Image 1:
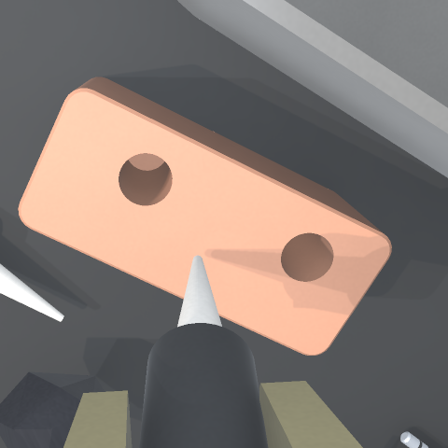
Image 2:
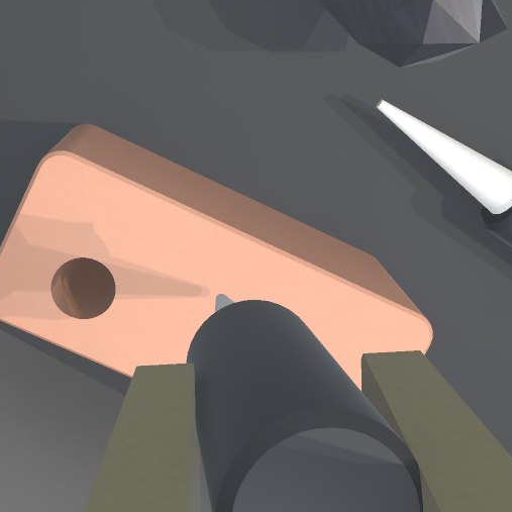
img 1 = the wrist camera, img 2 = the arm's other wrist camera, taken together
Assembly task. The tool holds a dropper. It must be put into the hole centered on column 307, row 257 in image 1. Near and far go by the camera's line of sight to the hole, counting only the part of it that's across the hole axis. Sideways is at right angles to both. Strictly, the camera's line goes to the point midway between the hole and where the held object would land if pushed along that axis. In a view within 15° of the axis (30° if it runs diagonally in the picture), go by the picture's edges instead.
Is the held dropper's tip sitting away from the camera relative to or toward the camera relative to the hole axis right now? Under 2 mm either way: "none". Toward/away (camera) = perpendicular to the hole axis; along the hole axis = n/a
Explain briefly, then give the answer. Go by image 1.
Image 1: tip at (197, 259), hole at (307, 257)
Image 2: tip at (221, 299), hole at (83, 288)
Let g be the gap along the axis, d the offset away from image 1's camera, and s the offset to the right in image 1
s ≈ -20.0 mm
In image 1 it looks -11.2 mm out along the axis: 0.43 g + 0.89 d + 0.17 s = -11.2
In image 2 it looks -5.4 mm out along the axis: 0.36 g - 0.65 d + 0.67 s = -5.4
Solving: g = 3.4 mm, d = -10.4 mm
=> toward
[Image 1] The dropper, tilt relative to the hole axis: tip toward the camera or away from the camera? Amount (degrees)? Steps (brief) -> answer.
Tip at (197, 259)
30 mm back along its center line: (200, 353)
If it were straight, that would be at (212, 331)
The difference has a component of 16.4 px away from the camera
At about 5.95 px/mm, that's 16.4 / 5.95 = 2.8 mm
Its back end leans asin(2.8 / 30) = 5° that way, so its tip points toward the camera
=> toward, 5 deg
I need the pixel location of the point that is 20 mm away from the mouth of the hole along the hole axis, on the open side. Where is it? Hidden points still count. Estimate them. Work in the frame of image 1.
(336, 299)
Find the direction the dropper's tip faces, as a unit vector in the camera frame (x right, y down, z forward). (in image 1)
[0.08, -0.42, 0.90]
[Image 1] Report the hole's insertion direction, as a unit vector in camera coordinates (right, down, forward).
[0.03, -0.30, 0.95]
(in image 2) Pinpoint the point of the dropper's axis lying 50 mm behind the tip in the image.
(280, 423)
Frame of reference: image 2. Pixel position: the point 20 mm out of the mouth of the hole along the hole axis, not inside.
(65, 339)
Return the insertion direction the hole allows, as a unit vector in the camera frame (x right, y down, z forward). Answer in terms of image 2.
[-0.03, -0.16, 0.99]
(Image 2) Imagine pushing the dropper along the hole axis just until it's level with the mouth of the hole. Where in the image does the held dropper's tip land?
(220, 291)
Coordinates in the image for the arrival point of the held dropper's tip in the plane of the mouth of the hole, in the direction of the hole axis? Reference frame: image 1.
(196, 253)
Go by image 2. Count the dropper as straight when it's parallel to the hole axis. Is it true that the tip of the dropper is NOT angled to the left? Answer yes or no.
no
